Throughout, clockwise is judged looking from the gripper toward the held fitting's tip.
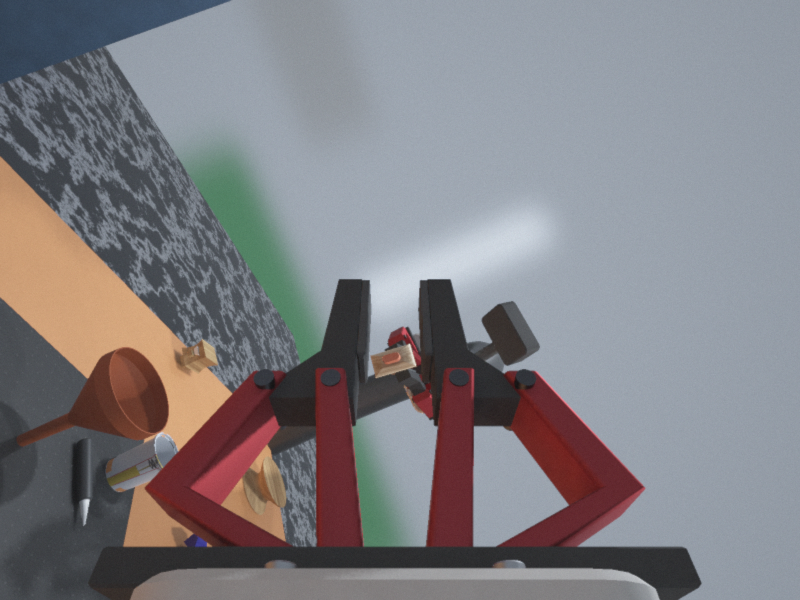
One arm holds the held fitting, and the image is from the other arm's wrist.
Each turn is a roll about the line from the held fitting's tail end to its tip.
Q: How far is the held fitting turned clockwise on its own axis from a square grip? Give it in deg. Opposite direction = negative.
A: -9
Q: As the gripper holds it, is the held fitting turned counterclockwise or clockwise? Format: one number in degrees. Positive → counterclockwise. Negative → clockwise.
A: +9
